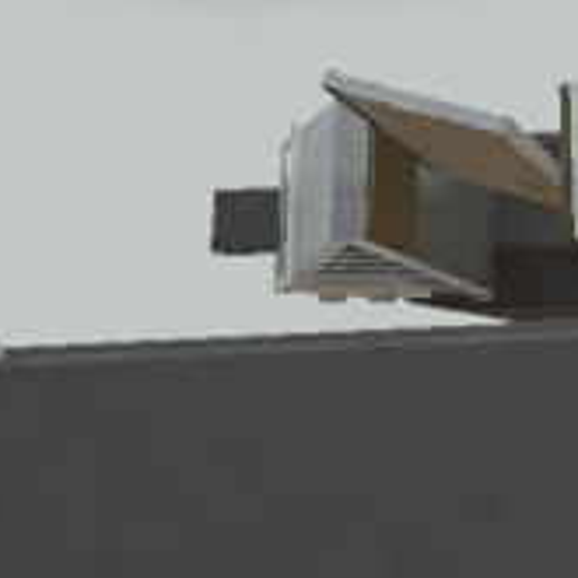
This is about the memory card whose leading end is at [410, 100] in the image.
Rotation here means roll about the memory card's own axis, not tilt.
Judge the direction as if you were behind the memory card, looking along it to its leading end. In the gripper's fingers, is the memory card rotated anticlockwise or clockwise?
Anticlockwise
